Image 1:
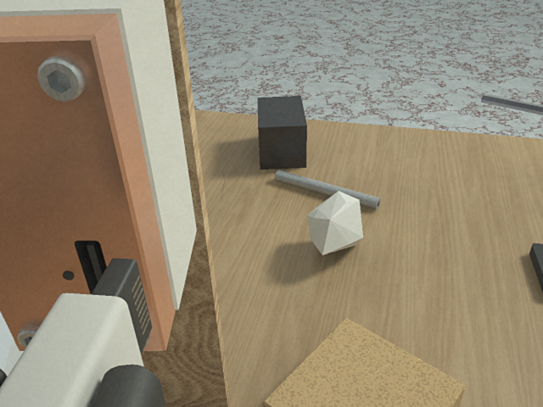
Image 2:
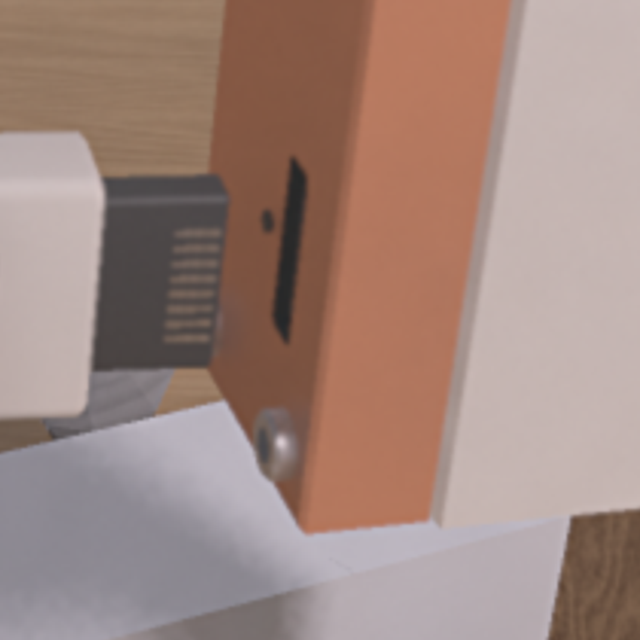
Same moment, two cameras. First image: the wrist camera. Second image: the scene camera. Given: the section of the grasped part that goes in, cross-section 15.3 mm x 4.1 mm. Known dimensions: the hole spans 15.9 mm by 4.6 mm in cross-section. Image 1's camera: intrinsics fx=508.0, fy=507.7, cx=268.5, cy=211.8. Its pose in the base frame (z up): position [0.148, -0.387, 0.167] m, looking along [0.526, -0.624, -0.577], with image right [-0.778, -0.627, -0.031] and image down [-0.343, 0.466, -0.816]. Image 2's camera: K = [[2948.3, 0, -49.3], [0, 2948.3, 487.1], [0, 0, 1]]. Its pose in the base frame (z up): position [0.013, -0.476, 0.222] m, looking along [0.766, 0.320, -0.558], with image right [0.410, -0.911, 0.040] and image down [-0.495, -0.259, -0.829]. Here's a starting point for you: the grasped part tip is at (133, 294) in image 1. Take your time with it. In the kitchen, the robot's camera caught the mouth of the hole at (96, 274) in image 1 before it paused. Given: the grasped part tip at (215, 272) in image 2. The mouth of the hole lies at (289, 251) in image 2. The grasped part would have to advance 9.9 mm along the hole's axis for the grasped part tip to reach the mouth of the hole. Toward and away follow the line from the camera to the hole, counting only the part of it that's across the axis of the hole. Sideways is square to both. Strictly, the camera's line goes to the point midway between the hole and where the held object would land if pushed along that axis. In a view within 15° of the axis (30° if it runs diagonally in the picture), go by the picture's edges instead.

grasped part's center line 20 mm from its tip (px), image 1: (80, 404)
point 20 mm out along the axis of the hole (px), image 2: (51, 271)
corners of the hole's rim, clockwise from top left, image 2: (290, 150), (309, 177), (288, 349), (270, 321)
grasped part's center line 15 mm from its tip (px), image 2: (22, 277)
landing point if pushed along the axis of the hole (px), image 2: (337, 261)
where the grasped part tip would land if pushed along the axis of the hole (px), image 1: (146, 254)

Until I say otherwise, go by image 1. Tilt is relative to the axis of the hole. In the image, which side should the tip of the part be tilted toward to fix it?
Left

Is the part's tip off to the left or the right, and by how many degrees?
The right, 5°

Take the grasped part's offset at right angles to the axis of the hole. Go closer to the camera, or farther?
Farther.

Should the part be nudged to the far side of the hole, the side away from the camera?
Yes

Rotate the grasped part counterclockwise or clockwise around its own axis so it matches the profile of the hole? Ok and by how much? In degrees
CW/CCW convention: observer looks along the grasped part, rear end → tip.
0°
